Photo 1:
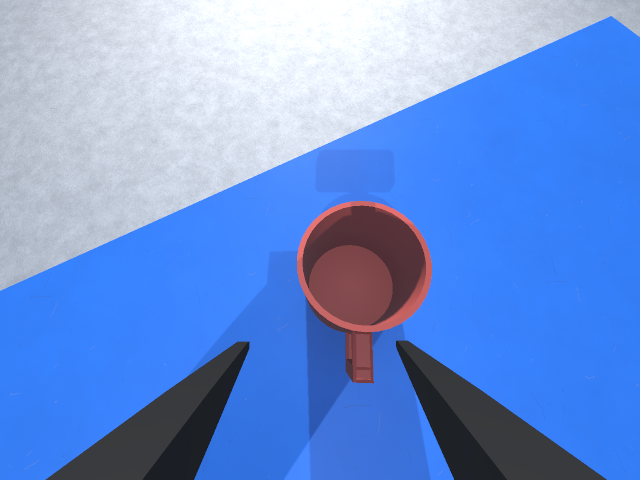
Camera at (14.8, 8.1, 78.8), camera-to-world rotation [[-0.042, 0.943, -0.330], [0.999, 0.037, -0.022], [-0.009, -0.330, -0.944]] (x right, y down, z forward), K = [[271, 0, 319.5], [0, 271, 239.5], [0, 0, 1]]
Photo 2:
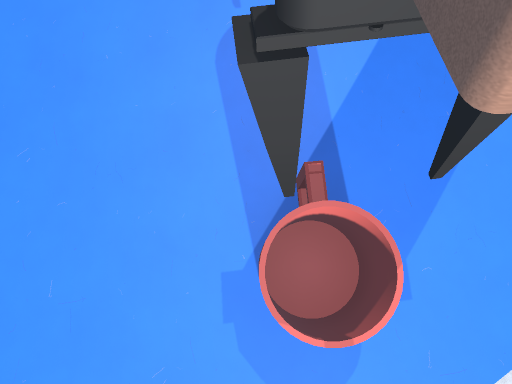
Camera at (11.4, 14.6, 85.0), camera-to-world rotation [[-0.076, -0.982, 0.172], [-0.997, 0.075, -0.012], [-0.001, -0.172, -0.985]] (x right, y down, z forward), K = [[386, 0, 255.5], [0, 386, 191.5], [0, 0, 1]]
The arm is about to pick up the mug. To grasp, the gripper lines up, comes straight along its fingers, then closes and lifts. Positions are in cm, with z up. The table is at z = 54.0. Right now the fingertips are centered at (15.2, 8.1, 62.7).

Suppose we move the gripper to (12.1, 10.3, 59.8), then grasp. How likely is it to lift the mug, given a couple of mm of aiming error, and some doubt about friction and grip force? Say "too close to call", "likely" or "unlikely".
too close to call

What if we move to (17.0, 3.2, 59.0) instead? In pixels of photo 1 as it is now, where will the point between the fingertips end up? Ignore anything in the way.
(247, 367)

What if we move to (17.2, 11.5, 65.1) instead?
(399, 396)

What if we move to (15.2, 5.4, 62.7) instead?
(274, 341)

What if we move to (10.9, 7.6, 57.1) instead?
(318, 283)

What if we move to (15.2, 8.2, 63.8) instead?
(325, 344)

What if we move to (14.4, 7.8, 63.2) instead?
(318, 327)
